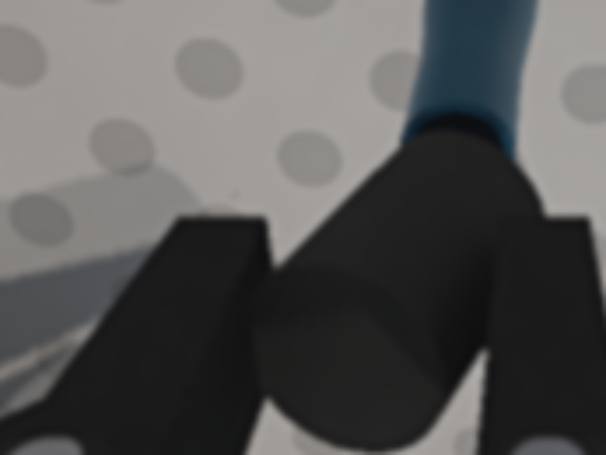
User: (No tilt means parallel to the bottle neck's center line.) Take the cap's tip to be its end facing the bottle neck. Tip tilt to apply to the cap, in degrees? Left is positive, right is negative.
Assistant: +18°

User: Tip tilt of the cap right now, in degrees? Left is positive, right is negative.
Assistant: -18°

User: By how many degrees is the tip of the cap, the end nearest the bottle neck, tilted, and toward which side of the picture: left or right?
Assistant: 18° to the right

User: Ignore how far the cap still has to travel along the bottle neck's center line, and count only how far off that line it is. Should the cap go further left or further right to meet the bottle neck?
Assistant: left

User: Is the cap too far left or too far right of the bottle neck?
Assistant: right

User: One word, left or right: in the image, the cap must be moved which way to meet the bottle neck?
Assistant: left
